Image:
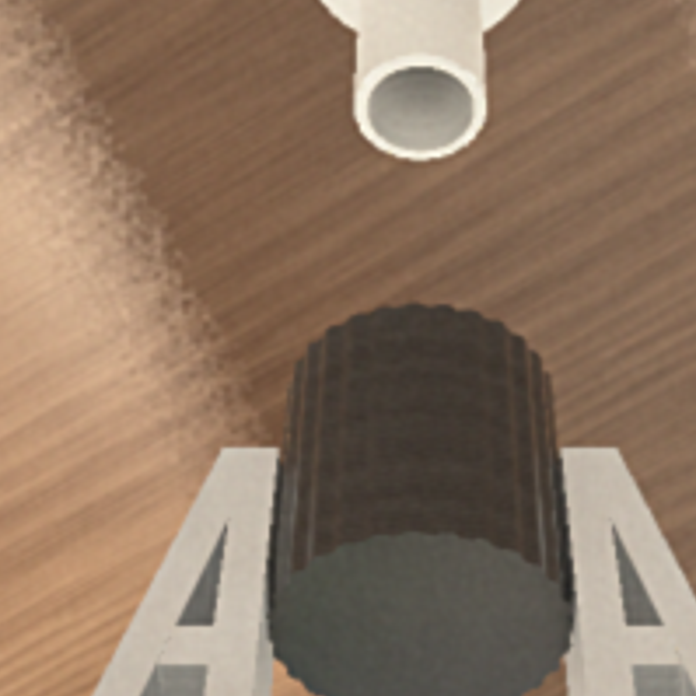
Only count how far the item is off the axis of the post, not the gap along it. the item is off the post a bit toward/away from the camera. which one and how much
away, 1.4 mm
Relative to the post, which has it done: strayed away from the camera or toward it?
away
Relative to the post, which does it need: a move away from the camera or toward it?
toward
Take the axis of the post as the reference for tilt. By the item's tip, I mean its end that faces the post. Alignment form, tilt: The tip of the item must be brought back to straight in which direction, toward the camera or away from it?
The tip must be brought back 3° toward the camera.
